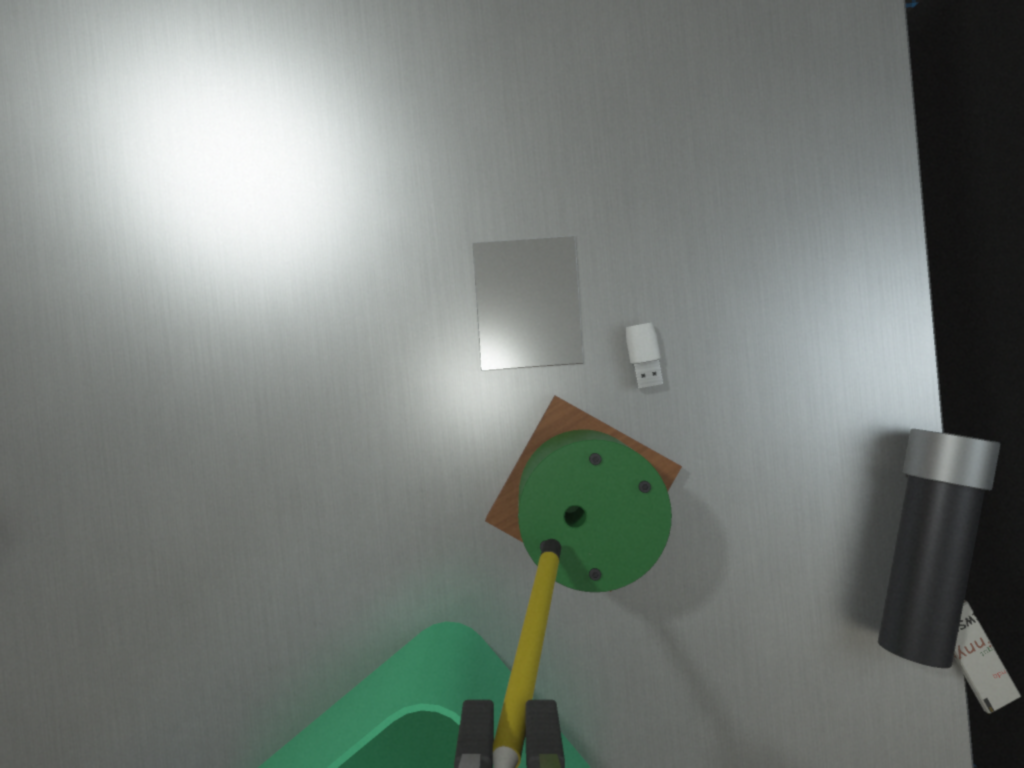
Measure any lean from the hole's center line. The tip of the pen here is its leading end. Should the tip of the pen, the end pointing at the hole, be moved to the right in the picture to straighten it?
No

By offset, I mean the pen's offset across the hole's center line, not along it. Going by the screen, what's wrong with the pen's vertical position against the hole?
It's low

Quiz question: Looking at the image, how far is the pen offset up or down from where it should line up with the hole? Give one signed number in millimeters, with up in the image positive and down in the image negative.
-10 mm

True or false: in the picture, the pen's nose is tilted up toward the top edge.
True

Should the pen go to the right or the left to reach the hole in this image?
The right

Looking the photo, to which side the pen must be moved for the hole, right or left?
Right

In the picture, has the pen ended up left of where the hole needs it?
Yes
